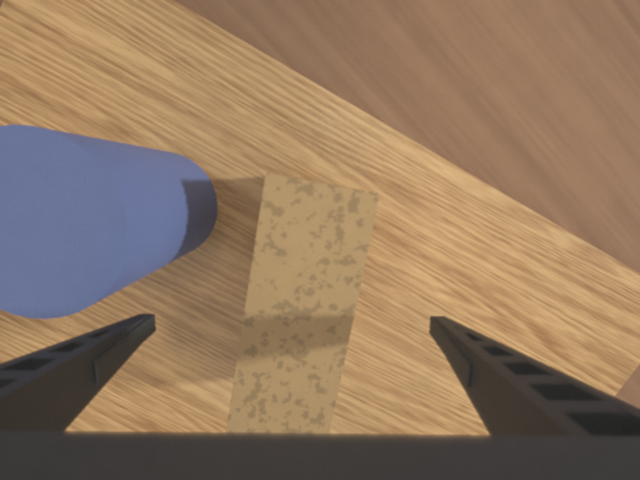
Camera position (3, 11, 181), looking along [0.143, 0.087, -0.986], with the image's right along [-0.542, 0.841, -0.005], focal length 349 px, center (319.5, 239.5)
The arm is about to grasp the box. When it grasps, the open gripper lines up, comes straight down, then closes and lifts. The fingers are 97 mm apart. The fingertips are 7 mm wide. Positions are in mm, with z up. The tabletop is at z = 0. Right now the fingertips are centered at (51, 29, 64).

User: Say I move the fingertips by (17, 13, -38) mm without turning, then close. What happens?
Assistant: It's held firmly, and lifts cleanly.

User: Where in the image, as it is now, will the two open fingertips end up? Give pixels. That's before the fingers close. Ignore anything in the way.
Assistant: (199, 333) and (405, 334)

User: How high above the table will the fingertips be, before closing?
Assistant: 26 mm
